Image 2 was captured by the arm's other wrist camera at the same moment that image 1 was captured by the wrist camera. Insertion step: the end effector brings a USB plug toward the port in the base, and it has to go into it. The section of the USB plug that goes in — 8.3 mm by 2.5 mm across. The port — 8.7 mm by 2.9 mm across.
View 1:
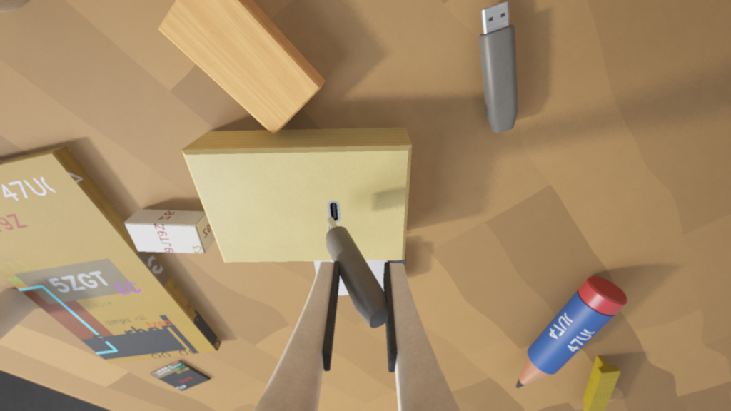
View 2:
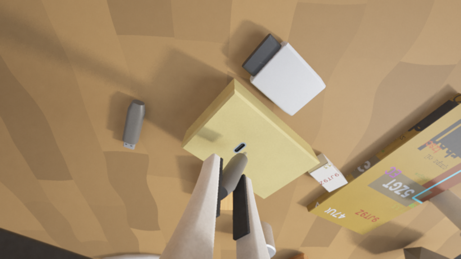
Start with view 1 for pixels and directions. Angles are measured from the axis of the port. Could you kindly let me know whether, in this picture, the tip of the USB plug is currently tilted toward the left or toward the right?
The tip is tilted toward the left.
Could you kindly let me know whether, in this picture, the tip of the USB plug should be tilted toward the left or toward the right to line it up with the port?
The tip should be tilted toward the right.
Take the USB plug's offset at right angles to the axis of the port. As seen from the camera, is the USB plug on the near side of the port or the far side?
far
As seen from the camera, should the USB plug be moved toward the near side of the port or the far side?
near
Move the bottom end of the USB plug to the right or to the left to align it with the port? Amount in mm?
0.5 mm right
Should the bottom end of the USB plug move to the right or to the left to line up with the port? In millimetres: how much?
0.5 mm right
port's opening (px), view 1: x=334, y=211
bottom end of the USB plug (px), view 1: x=330, y=226
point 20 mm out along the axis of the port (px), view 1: x=328, y=246
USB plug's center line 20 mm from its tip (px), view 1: x=350, y=263
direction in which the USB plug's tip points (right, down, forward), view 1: [-0.40, -0.53, 0.75]
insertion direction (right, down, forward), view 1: [0.01, -0.54, 0.84]
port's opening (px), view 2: x=239, y=147
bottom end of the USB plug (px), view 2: x=241, y=156
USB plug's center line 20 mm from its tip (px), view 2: x=233, y=170
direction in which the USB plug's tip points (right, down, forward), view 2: [0.27, -0.23, 0.93]
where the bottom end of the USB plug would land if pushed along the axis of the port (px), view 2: x=241, y=147
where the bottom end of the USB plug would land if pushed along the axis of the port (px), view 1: x=332, y=213
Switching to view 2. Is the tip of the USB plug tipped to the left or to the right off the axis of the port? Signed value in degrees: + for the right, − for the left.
14
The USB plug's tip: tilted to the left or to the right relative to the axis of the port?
right
